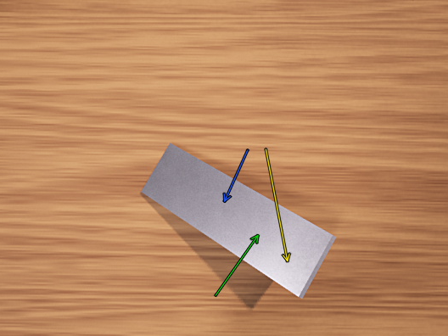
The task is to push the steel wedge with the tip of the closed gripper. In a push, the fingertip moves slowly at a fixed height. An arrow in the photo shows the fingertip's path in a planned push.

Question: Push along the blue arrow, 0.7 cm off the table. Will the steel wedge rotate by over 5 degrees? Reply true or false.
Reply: true
